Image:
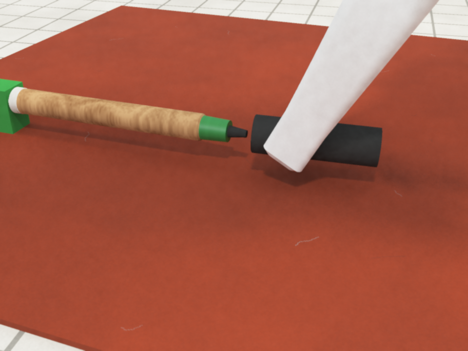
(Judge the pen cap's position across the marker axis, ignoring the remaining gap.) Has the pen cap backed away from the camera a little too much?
No

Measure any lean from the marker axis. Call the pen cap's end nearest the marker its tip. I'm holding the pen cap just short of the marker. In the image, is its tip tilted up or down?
Down

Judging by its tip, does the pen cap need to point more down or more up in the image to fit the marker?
up

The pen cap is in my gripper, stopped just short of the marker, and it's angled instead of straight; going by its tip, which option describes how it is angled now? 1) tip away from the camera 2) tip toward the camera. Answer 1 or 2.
2

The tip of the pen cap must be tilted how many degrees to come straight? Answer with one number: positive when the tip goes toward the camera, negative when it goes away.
-8°

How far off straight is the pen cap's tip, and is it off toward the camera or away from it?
8°, toward the camera
